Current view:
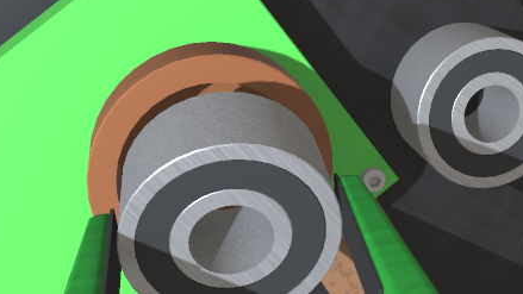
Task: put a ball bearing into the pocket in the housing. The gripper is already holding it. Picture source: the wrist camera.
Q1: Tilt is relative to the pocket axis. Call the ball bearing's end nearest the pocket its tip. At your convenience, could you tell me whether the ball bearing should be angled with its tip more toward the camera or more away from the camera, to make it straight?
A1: Away

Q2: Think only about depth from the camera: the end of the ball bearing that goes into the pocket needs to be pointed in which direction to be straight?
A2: Away from the camera

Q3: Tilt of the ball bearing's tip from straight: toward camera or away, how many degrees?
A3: Toward, 11°

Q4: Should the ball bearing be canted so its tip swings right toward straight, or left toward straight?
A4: Left

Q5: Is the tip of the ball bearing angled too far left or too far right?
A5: Too far right

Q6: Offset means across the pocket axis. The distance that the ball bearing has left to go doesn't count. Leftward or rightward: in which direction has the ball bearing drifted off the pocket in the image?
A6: Rightward

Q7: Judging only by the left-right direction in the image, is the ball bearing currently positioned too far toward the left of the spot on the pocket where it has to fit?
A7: No

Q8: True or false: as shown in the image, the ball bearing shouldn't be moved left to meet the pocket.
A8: False

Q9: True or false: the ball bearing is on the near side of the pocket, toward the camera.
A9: True
